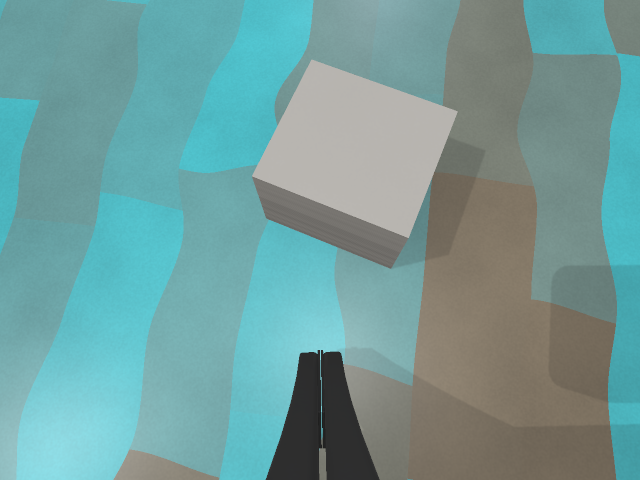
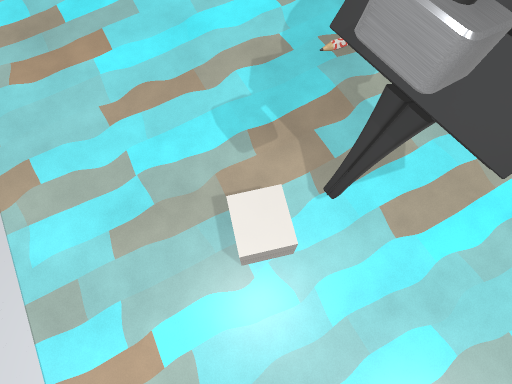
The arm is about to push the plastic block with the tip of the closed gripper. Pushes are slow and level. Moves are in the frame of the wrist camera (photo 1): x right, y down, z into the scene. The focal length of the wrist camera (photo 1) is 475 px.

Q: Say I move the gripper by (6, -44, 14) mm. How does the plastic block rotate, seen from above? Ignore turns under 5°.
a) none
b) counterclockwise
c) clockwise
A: a
